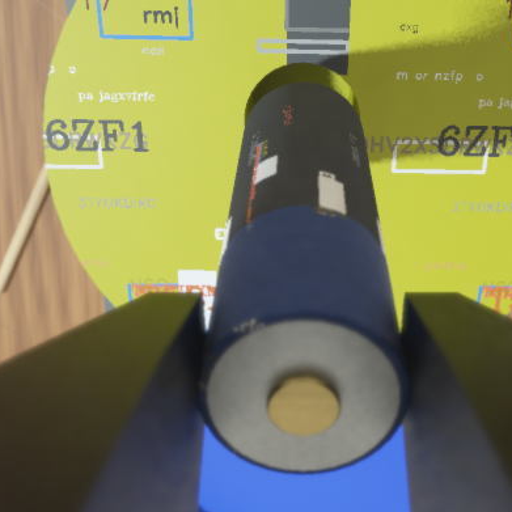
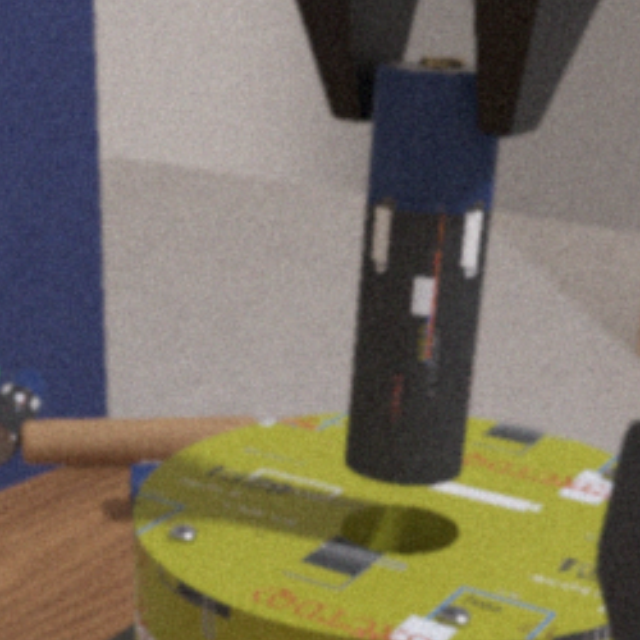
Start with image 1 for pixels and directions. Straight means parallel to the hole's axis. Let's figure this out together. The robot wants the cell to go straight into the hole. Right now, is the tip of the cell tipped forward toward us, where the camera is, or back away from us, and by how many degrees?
Forward toward us, 3 degrees.
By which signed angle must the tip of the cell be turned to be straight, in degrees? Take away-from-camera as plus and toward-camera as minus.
+3°
